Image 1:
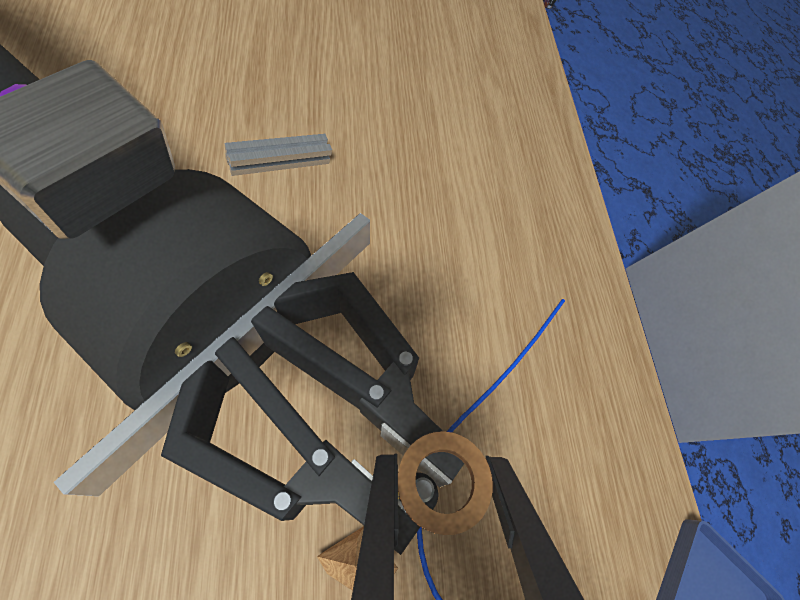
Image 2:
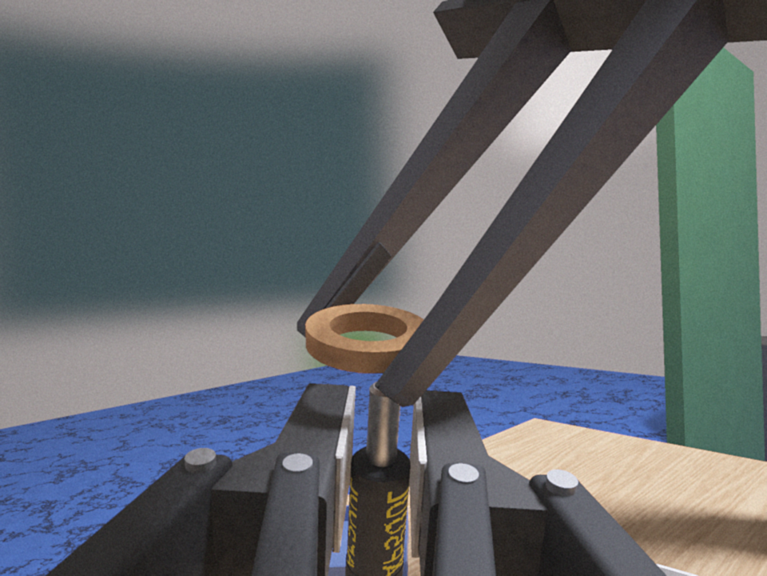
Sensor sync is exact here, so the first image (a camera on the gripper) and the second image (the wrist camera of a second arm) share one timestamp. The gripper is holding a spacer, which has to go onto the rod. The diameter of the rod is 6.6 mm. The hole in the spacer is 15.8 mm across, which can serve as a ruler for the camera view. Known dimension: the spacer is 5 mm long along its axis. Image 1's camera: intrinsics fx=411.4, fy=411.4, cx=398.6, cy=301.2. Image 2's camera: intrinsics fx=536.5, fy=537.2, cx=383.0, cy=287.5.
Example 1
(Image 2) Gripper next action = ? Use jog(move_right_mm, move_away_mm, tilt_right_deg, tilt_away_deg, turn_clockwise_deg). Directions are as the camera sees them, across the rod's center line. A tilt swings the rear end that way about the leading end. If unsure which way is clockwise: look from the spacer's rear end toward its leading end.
jog(4.2, -3.0, 0, 0, 0)

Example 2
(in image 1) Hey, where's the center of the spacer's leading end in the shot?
(443, 482)

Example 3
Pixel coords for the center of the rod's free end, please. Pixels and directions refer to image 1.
(423, 489)

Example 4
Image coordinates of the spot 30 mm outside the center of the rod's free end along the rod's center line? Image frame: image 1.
(434, 479)

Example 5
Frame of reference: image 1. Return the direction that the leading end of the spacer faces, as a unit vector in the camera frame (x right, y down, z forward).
[-0.03, 0.48, 0.88]

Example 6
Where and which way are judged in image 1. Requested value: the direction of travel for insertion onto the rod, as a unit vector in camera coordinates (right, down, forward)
[-0.03, 0.48, 0.88]

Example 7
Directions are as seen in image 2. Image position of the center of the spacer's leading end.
(367, 345)

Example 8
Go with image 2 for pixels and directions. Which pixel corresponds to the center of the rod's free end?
(385, 385)

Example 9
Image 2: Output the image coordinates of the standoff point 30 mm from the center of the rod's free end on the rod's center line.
(394, 242)

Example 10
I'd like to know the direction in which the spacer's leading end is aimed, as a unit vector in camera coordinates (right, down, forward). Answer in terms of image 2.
[-0.05, 0.95, 0.31]

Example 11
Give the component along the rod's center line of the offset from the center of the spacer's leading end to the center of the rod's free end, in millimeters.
7 mm

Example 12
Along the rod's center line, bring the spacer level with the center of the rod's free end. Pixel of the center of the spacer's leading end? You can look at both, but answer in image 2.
(366, 377)

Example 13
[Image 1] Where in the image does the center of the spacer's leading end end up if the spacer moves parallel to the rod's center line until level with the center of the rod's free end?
(439, 484)

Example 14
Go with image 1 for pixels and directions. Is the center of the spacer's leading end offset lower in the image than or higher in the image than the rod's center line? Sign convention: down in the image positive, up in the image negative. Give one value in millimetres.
-1

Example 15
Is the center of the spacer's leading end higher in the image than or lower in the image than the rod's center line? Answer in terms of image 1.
Higher
